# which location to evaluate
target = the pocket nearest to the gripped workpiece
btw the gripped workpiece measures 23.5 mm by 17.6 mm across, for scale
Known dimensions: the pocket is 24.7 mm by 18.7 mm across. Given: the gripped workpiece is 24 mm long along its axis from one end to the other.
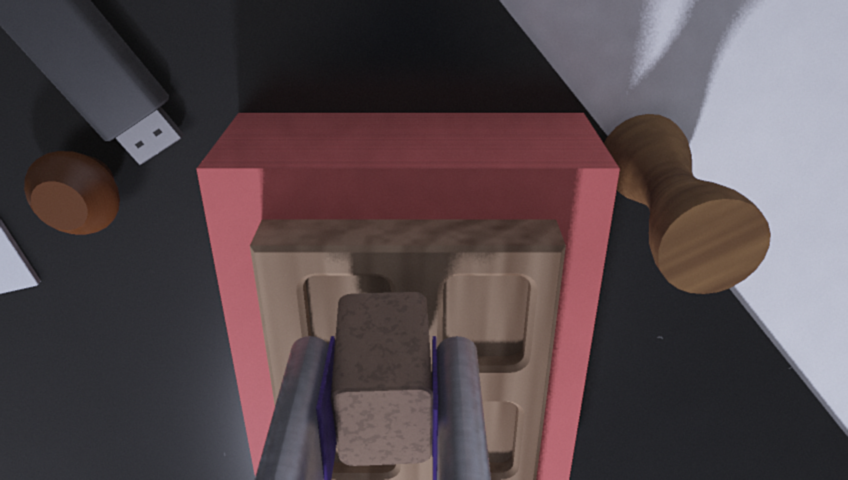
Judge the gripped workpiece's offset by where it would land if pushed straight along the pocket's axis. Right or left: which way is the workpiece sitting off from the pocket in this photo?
right
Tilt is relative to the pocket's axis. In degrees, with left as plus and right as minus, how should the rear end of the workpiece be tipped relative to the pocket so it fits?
+4°
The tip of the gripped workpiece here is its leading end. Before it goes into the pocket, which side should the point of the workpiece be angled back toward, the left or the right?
It should be angled back toward the right.
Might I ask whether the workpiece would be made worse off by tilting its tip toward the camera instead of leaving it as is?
Yes
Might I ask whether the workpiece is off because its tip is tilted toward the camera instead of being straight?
Yes
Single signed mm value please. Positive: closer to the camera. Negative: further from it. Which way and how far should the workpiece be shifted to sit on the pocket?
-4.5
